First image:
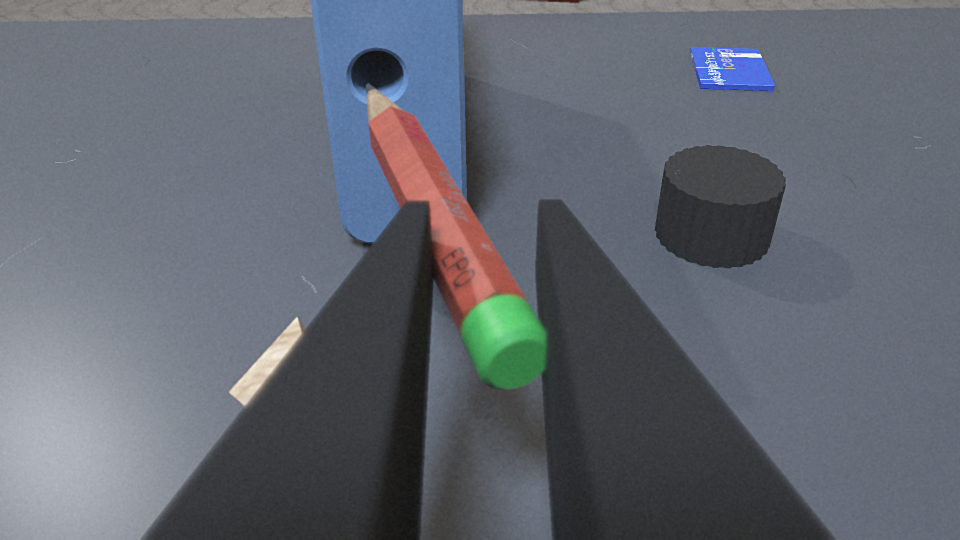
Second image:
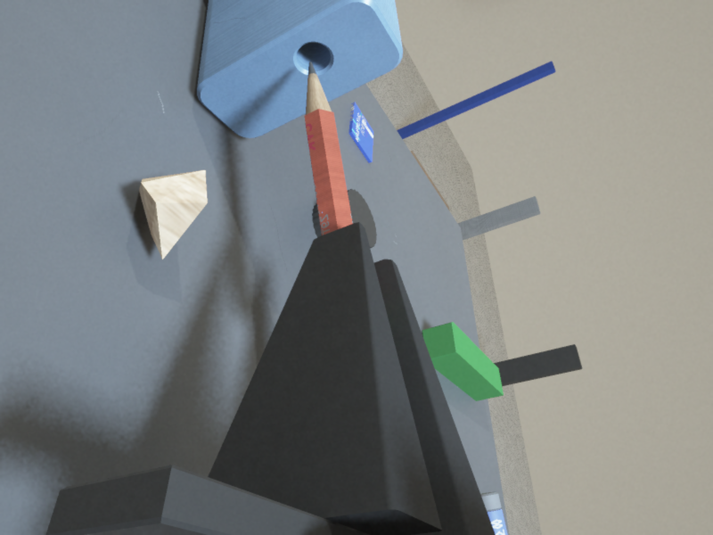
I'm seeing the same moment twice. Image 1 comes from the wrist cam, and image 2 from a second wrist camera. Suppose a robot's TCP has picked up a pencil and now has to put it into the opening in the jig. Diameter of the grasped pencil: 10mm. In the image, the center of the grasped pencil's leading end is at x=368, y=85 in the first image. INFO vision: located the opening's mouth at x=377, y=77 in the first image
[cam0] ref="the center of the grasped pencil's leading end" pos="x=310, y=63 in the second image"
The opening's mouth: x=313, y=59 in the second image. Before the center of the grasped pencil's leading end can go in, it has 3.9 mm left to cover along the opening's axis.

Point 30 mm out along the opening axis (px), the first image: x=380, y=145
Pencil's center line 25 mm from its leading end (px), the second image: x=321, y=130
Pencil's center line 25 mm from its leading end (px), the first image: x=397, y=140

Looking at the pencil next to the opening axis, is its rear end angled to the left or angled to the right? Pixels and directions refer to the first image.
Right
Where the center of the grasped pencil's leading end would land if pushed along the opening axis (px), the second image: x=310, y=54
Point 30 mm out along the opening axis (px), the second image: x=315, y=127
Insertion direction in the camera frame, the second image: [-0.06, -0.86, 0.51]
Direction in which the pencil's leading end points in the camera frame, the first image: [-0.32, -0.57, 0.76]
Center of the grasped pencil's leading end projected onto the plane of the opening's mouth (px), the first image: x=368, y=78

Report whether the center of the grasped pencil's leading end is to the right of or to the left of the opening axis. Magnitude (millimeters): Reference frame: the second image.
1 mm left

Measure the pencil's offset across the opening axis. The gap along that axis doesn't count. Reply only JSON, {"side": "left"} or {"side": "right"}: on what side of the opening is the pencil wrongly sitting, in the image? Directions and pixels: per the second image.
{"side": "left"}
